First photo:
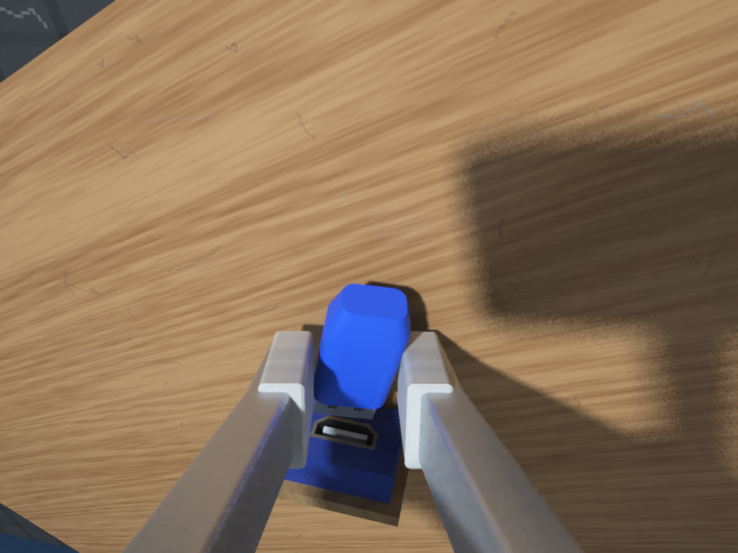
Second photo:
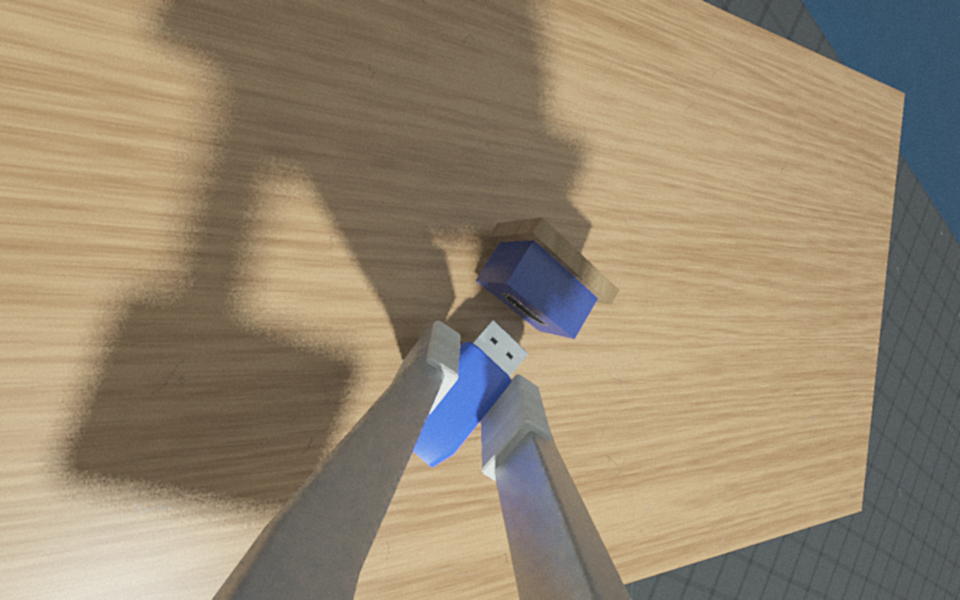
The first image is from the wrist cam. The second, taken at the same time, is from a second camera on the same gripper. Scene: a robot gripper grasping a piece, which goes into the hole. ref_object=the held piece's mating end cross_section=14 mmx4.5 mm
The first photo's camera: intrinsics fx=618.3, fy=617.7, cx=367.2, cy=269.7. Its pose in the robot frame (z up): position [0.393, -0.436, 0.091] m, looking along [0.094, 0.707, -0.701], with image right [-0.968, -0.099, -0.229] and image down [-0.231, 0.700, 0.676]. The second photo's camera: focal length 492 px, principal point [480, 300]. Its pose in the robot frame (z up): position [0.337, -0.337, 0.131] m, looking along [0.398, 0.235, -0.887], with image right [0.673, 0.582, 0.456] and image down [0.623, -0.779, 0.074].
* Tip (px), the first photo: [343, 408]
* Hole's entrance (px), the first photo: [345, 431]
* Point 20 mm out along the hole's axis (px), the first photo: [344, 383]
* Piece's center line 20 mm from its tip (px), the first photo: [357, 361]
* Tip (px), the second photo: [508, 336]
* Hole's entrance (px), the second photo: [524, 309]
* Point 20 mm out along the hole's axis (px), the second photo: [487, 369]
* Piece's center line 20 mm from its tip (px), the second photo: [463, 391]
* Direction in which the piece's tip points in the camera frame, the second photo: [0.64, -0.72, 0.27]
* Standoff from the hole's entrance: 9.0 mm
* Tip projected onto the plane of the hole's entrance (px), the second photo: [524, 310]
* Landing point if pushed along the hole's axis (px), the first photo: [343, 429]
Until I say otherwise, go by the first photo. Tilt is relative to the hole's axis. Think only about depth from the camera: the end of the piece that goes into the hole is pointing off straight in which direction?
Away from the camera
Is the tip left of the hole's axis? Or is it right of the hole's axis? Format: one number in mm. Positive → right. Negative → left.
-0.4
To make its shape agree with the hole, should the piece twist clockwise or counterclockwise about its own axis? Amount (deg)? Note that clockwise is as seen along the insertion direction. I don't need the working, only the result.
Clockwise, 14 degrees
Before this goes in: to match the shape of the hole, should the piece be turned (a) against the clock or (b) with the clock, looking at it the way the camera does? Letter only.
b
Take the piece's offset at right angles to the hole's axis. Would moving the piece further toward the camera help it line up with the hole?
Yes
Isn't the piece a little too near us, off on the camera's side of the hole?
No
